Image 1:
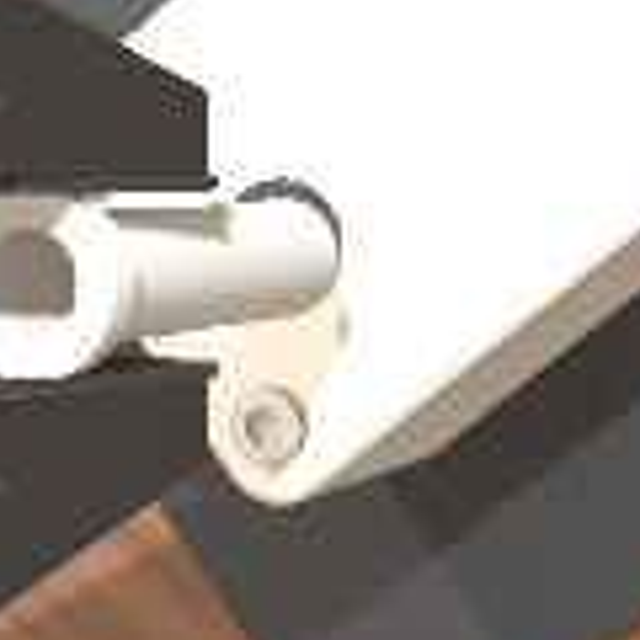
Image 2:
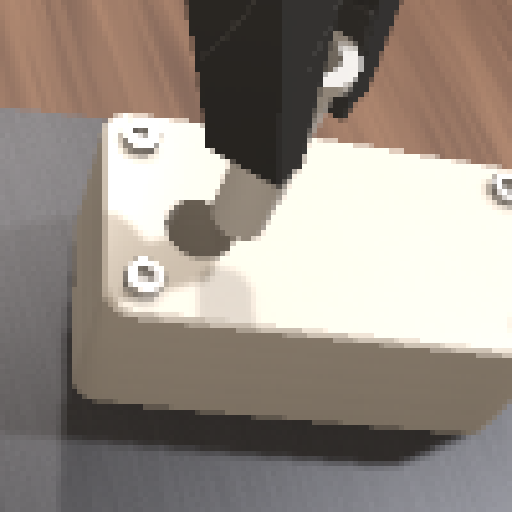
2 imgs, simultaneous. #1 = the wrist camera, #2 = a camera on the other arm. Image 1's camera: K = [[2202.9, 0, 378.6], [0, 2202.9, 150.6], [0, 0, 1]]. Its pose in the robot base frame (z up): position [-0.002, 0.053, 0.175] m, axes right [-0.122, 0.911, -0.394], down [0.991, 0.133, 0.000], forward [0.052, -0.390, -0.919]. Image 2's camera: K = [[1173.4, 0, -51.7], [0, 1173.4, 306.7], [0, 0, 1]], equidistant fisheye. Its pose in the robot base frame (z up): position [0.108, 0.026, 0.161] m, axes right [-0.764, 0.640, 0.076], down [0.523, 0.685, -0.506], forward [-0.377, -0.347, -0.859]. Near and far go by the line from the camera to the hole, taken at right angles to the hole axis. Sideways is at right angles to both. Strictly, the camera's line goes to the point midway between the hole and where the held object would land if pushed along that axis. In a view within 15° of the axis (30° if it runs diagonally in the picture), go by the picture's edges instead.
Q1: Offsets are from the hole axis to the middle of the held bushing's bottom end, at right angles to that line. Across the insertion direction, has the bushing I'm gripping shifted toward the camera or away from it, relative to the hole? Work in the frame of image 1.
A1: It has shifted toward the camera.
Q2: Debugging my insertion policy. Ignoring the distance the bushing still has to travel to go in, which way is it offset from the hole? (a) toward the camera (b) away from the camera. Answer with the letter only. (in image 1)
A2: a
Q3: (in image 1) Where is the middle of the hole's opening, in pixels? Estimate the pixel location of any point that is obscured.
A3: (280, 247)
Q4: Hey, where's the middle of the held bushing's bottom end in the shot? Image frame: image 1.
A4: (285, 258)
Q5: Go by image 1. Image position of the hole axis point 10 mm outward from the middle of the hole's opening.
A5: (216, 253)
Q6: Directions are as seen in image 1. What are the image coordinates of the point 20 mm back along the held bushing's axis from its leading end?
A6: (141, 273)
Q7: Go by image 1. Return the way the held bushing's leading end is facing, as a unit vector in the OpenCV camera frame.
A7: [0.39, 0.00, 0.92]
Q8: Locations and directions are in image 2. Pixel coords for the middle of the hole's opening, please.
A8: (200, 228)
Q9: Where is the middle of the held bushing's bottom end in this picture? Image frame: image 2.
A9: (239, 215)
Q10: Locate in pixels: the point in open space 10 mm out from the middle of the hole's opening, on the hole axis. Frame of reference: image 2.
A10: (218, 186)
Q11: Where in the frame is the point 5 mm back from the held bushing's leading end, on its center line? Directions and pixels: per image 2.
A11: (250, 193)
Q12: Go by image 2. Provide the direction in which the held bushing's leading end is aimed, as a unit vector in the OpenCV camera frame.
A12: [-0.08, 0.51, 0.86]
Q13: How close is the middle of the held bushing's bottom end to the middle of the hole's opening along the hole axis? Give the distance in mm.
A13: 8 mm
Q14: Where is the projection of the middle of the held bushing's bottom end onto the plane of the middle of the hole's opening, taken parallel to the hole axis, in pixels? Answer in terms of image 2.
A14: (223, 248)
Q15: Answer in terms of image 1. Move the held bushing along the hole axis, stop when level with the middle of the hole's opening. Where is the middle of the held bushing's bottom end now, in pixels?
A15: (335, 253)
